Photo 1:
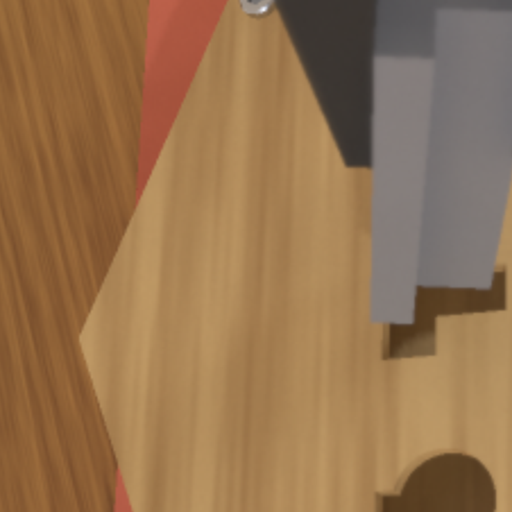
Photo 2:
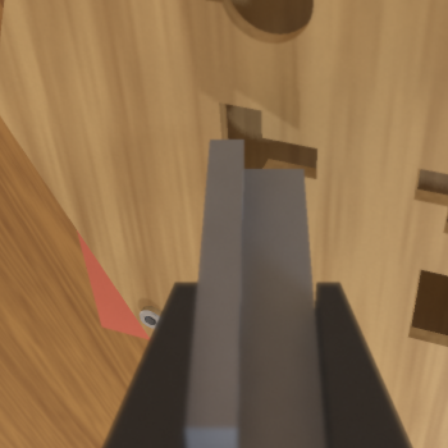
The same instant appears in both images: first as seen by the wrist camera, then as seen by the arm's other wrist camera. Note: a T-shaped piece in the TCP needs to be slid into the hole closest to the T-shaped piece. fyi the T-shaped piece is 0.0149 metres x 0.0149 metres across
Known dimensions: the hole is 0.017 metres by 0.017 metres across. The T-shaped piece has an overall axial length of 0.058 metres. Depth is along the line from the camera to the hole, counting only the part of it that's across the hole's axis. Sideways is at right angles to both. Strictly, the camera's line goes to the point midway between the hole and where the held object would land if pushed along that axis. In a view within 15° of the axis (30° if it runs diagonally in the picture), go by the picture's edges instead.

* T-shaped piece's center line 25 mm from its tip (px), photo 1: (441, 172)

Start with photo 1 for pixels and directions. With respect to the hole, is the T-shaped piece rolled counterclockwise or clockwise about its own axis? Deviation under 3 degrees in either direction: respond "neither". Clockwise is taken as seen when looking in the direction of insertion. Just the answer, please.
neither
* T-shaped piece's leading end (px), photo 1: (431, 270)
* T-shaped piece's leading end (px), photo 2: (257, 180)
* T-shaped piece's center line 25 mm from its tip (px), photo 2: (257, 279)

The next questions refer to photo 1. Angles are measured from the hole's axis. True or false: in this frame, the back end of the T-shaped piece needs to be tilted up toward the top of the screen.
False

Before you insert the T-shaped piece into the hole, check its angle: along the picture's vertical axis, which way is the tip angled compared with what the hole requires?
Down
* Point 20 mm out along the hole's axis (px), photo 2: (225, 230)
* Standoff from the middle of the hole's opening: 7.4 mm
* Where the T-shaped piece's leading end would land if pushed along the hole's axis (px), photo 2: (272, 153)
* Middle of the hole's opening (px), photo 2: (268, 154)
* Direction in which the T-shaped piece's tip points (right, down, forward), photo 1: [-0.02, 0.38, 0.93]
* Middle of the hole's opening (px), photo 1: (443, 292)
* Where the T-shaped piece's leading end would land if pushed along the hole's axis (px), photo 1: (448, 289)

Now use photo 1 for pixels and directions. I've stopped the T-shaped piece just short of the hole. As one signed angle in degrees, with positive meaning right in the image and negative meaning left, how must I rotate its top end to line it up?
-20°

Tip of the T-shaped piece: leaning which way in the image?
Left

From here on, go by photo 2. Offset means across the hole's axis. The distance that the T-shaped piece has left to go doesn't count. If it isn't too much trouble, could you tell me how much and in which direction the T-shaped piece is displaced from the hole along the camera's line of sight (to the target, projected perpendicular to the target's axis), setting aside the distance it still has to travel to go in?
0.6 mm toward the camera

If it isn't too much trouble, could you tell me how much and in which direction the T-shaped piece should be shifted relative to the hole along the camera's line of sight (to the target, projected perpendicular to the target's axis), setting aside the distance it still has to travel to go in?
0.6 mm away from the camera

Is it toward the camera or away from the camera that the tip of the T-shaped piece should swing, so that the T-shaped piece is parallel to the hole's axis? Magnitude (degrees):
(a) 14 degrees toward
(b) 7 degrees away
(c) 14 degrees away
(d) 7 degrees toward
a
